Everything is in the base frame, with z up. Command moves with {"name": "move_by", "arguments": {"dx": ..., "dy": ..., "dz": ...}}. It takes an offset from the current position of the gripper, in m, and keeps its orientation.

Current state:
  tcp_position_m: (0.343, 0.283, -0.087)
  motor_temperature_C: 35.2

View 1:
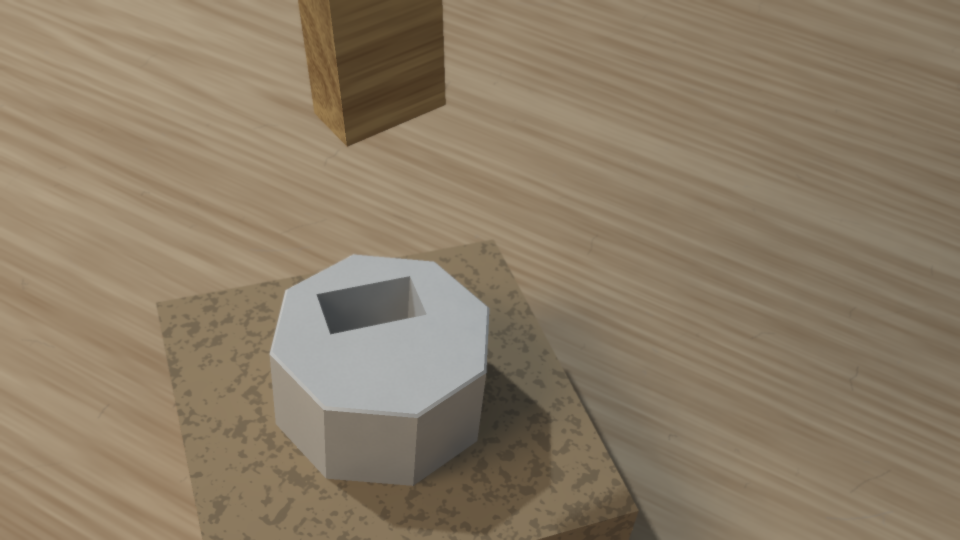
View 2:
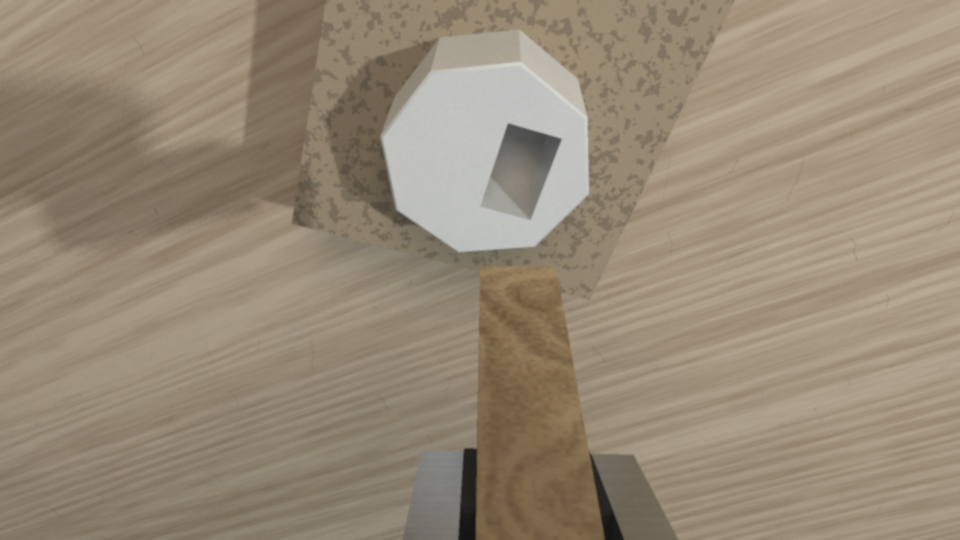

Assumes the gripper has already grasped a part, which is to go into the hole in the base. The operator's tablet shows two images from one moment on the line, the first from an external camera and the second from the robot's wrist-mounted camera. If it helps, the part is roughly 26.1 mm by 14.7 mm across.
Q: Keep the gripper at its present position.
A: {"name": "move_by", "arguments": {"dx": 0.000, "dy": 0.000, "dz": 0.000}}
